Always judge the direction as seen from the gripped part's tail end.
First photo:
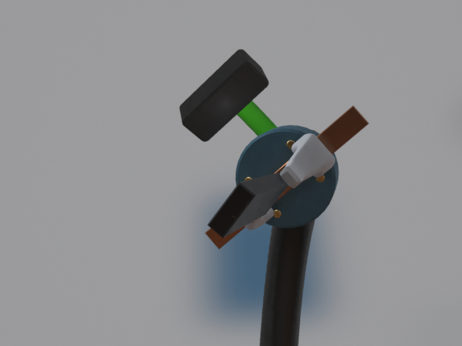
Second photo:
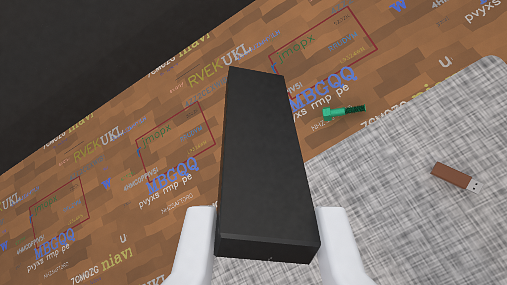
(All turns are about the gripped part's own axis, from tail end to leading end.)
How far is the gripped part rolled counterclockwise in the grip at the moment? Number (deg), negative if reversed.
-12
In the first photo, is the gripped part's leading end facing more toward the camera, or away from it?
Toward
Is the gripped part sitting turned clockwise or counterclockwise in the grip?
Clockwise
